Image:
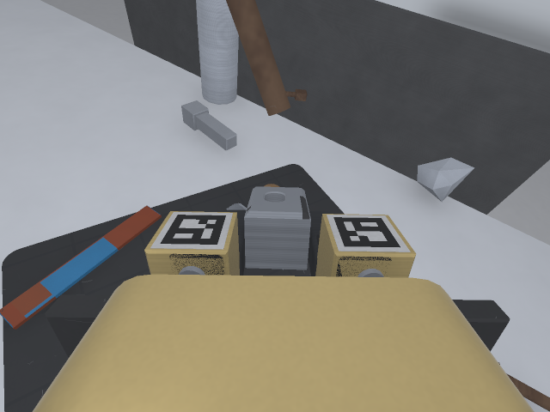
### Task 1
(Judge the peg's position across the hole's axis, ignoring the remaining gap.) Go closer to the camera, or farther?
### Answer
Farther.

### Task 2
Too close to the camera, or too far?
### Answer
Too close.

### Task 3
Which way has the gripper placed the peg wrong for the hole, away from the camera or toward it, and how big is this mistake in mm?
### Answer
Toward the camera, 6.0 mm.

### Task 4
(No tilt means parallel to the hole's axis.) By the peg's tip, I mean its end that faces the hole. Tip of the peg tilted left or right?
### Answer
Right

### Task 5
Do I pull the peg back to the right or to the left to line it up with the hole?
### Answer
left

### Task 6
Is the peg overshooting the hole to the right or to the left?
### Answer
right

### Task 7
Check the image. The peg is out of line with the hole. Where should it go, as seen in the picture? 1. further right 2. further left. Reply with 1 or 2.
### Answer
2
